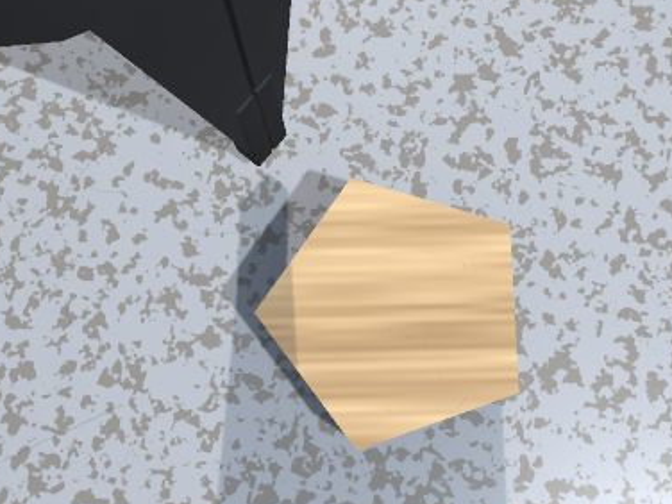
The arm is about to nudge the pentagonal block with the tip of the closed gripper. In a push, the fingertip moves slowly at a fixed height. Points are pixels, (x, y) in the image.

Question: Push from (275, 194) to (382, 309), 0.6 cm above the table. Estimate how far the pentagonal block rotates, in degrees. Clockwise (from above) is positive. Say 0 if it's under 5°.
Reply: 0
